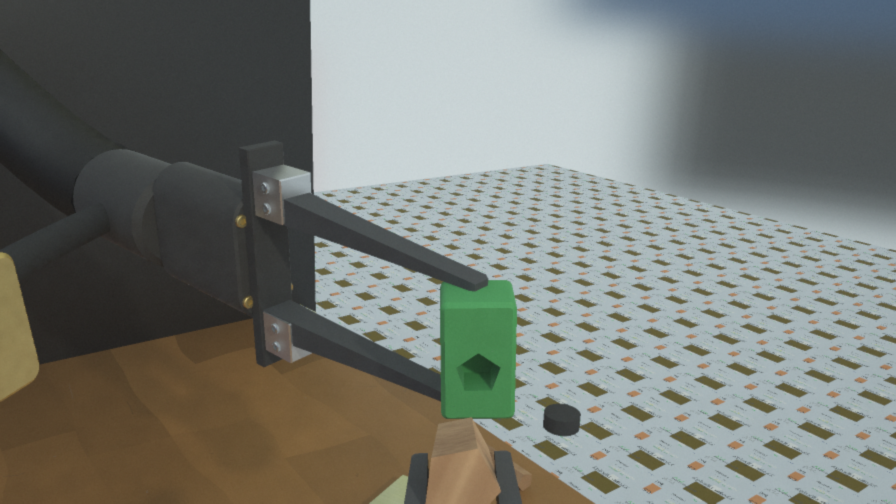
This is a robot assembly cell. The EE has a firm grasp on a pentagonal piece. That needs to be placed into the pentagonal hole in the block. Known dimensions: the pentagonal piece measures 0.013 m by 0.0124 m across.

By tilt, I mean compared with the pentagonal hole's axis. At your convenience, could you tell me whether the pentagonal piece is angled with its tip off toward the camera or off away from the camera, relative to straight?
Away

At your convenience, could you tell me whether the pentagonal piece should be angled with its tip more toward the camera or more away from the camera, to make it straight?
Toward

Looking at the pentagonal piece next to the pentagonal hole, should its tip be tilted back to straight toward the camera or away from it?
Its tip should be tilted back toward the camera.

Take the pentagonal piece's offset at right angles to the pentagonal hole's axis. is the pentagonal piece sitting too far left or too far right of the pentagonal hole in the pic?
too far left

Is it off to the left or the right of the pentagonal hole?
left

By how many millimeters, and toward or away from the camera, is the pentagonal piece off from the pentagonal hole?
8.8 mm toward the camera.

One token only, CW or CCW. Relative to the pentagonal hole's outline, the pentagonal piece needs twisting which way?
CCW

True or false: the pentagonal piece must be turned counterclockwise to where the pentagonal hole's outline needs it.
True
